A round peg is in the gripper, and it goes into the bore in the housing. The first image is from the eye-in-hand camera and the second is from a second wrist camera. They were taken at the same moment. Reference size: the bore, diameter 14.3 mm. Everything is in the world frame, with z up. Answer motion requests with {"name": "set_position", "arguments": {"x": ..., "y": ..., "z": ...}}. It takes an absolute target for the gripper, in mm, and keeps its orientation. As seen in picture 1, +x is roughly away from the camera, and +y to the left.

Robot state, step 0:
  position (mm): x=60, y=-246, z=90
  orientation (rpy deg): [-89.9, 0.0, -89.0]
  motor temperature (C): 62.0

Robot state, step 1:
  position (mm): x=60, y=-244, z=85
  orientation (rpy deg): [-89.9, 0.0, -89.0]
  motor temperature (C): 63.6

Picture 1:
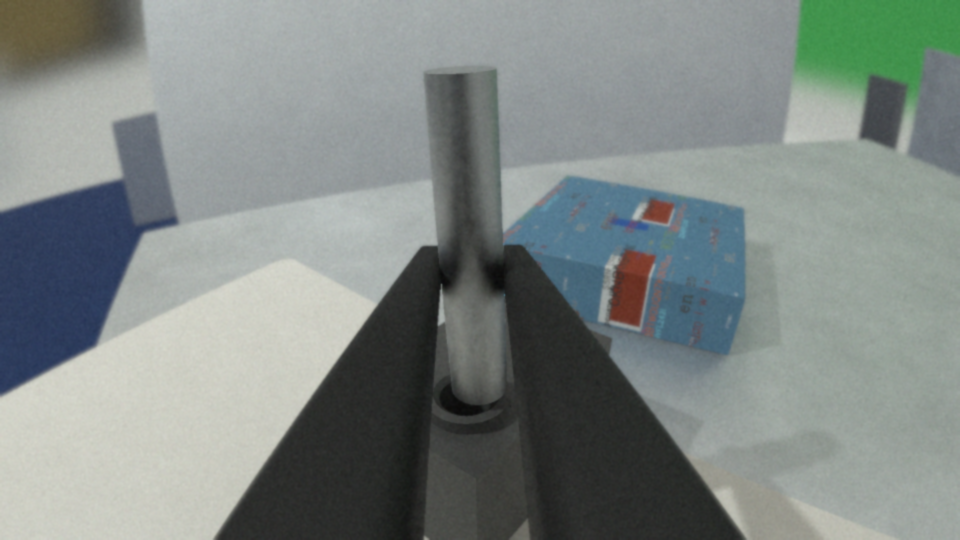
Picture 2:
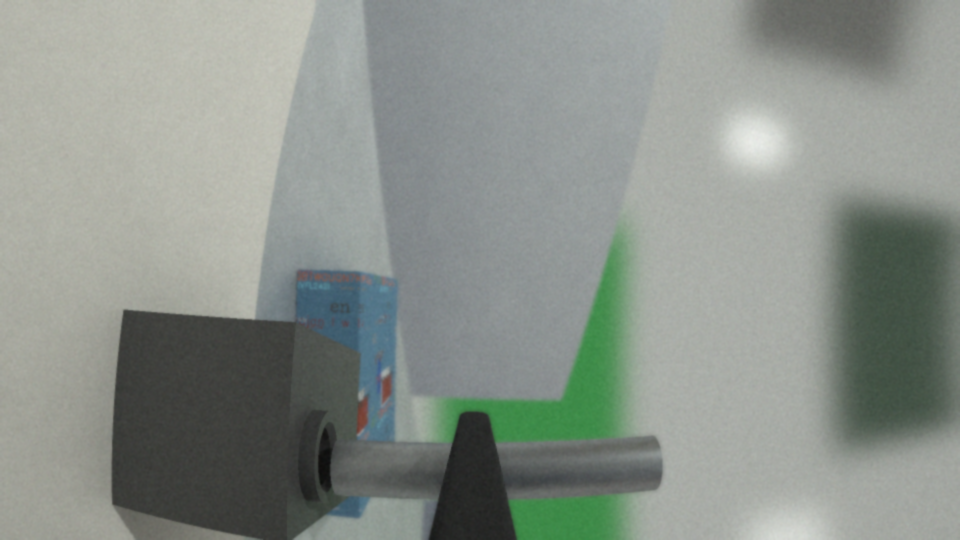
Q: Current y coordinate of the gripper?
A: -244
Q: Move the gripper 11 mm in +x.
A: {"name": "set_position", "arguments": {"x": 71, "y": -244, "z": 85}}
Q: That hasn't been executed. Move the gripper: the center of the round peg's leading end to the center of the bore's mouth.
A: {"name": "set_position", "arguments": {"x": 60, "y": -241, "z": 83}}
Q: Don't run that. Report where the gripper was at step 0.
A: x=60, y=-246, z=90
